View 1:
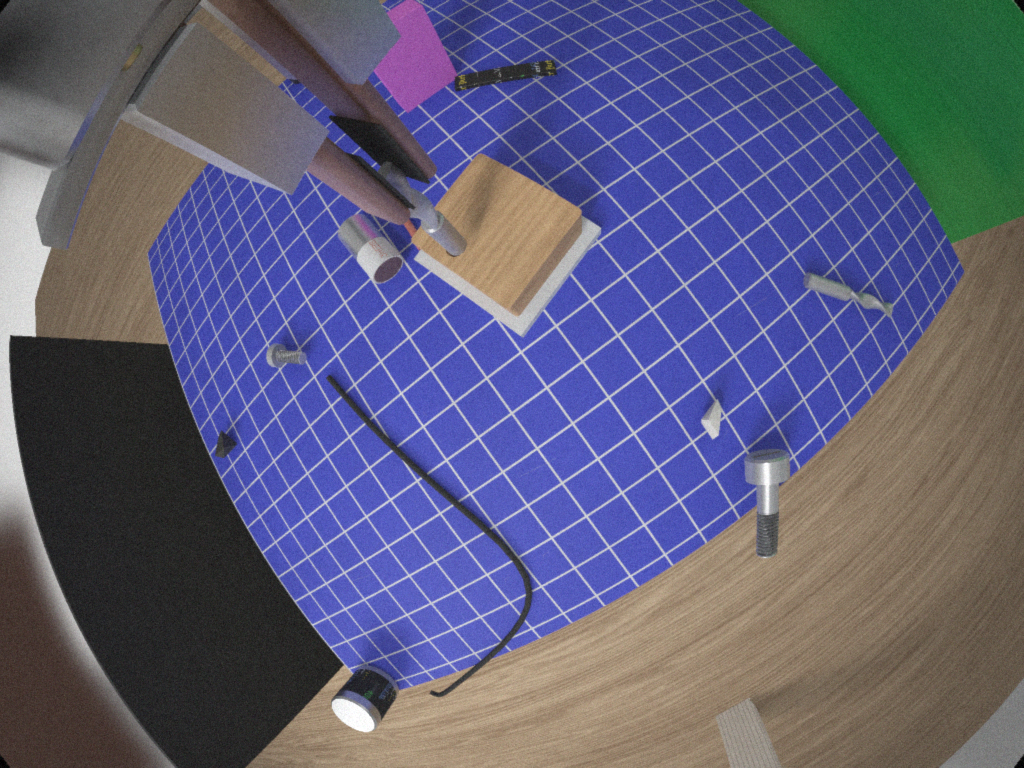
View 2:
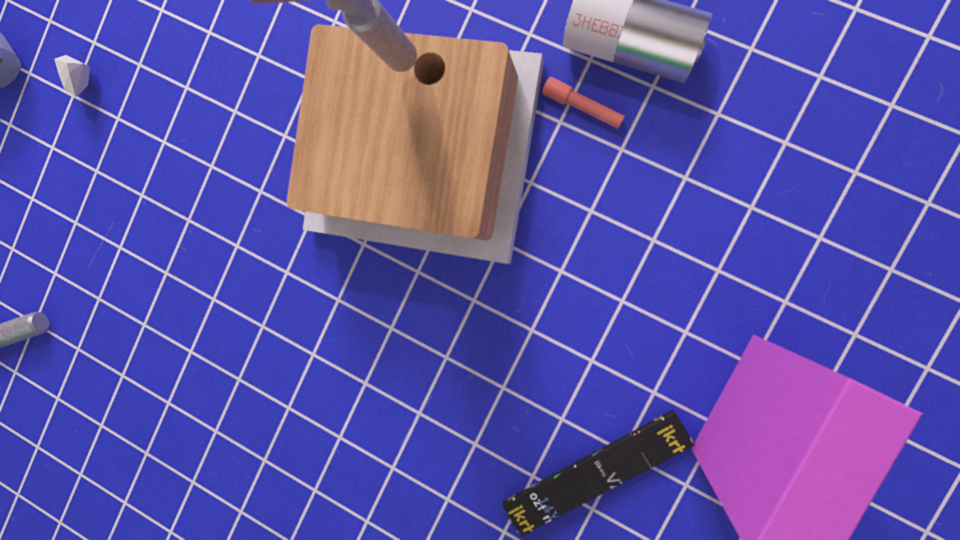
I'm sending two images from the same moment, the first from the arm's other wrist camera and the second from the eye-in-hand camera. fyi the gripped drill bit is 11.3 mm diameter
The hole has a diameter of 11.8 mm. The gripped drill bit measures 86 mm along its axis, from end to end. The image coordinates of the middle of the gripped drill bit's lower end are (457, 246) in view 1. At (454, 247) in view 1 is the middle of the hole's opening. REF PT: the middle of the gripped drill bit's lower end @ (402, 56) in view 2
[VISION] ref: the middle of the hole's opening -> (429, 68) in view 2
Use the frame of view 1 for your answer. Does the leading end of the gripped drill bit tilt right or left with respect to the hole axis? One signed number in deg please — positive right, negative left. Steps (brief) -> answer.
Leading end at (457, 246)
50 mm back along its center line: (421, 211)
If it were straight, that would be at (421, 211)
The difference has a component of 0.1 px right
At about 2.16 px/mm, that's 0.1 / 2.16 = 0.0 mm
Its back end leans asin(0.0 / 50) = 0° that way
Answer: 0
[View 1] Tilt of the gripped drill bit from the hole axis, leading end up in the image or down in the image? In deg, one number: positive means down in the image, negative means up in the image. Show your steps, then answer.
Leading end at (457, 246)
50 mm back along its center line: (421, 211)
If it were straight, that would be at (421, 211)
The difference has a component of 0.1 px up in the image
At about 2.08 px/mm, that's 0.1 / 2.08 = 0.0 mm
Its back end leans asin(0.0 / 50) = 0° that way
Answer: 0
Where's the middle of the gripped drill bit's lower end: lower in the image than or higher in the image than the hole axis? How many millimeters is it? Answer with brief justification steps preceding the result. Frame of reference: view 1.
Leading end at (457, 246), hole at (454, 247)
Gap along the axis ≈ 11.3 mm
Pushed straight in, it lands at (463, 252)
Its miss has a component of 6.1 px down in the image
Scale that way ≈ 1.63 px/mm
Offset = 6.1 / 1.63 = 3.7 mm
Answer: Lower, 3.7 mm
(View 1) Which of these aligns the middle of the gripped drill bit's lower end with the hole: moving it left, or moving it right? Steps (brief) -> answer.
Leading end at (457, 246), hole at (454, 247)
Gap along the axis ≈ 11.3 mm
Pushed straight in, it lands at (463, 252)
Its miss has a component of 9.0 px right
Scale that way ≈ 1.67 px/mm
Offset = 9.0 / 1.67 = 5.4 mm
Answer: Left
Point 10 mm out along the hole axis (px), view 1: (449, 241)
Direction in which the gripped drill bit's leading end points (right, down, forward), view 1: [0.18, -0.02, 0.98]
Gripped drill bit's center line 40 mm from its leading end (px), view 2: (358, 8)
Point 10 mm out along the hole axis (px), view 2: (421, 59)
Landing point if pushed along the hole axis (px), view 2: (412, 67)
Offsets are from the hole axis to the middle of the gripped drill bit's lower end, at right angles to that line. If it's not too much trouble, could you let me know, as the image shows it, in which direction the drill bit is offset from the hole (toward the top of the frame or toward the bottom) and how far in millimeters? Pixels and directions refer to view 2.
Toward the top of the frame, 0.8 mm
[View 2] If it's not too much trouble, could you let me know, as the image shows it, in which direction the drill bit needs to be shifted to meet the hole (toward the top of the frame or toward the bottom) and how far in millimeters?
Toward the bottom of the frame, 0.8 mm
